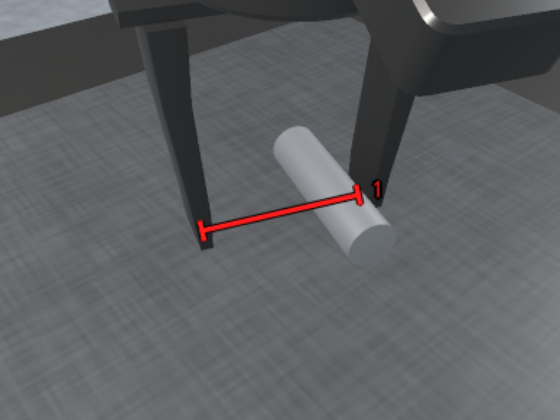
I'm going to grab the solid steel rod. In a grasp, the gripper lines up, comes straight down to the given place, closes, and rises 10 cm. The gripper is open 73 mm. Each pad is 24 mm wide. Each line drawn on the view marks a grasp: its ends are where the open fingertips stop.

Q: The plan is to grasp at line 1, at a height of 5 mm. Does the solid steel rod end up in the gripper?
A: Yes
